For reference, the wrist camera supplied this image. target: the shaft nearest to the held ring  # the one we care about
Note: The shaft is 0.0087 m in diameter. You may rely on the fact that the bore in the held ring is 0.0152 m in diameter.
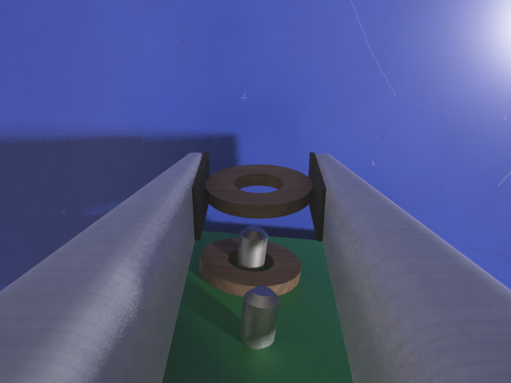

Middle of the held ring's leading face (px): (258, 195)
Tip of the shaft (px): (254, 228)
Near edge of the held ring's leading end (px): (256, 219)
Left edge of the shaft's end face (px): (247, 227)
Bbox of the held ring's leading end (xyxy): [205, 176, 311, 218]
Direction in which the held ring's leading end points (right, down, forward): [0.00, 0.92, 0.40]
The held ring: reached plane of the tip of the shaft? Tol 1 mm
No
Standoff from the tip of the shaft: 10.8 mm
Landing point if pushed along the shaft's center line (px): (254, 227)
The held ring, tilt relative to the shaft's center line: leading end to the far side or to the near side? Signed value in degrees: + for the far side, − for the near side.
4
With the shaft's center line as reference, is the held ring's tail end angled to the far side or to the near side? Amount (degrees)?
Near side, 4°
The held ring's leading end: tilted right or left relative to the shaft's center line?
Right
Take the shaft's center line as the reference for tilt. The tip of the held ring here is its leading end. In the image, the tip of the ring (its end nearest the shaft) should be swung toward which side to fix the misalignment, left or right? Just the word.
left
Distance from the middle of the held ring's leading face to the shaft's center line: 0.7 mm
